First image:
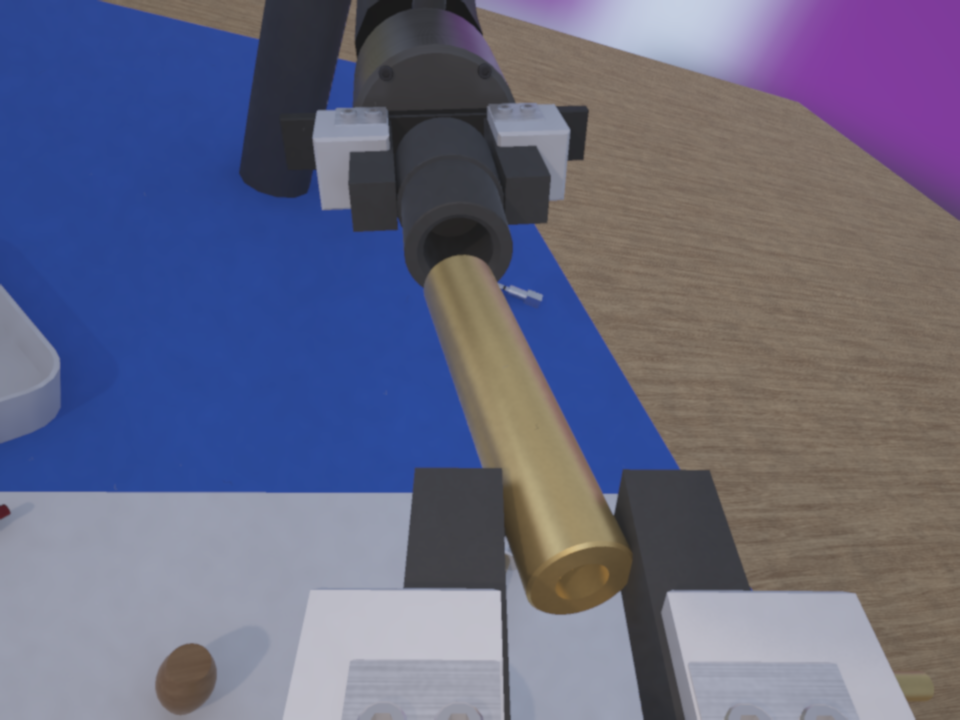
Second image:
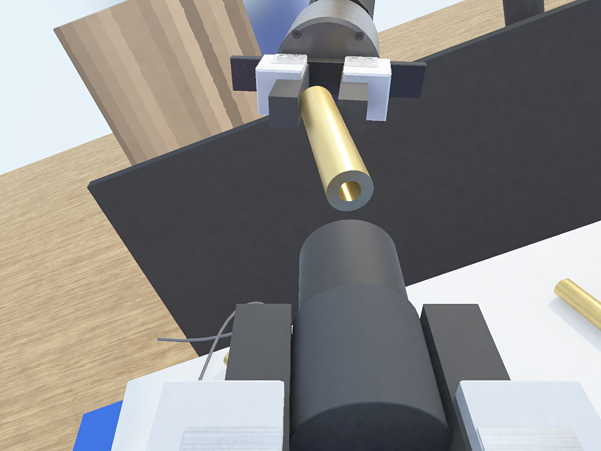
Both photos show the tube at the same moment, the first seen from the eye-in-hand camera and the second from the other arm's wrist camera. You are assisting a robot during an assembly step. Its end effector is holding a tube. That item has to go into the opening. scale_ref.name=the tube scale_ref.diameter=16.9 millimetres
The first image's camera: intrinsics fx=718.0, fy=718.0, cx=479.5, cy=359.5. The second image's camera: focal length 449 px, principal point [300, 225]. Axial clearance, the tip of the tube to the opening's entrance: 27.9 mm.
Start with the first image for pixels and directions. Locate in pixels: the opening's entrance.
[459, 252]

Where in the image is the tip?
[459, 287]

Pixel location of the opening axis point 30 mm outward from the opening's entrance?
[470, 314]

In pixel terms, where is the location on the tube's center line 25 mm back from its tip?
[485, 349]

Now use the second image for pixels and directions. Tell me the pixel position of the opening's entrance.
[347, 257]

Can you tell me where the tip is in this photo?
[349, 191]

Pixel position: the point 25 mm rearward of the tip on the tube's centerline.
[336, 157]

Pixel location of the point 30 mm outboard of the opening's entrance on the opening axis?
[341, 203]

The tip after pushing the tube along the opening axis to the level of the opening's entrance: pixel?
[357, 240]

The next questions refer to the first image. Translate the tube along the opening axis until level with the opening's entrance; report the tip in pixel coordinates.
[449, 231]

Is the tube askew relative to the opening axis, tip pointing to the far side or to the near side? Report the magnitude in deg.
Near side, 1°

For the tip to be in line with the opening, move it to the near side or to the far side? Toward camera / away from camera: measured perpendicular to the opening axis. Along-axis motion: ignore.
Far side

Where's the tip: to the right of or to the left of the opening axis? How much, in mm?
Left, 1.5 mm

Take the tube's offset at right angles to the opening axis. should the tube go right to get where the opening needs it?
yes

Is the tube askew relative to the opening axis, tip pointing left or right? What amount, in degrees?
Left, 7°
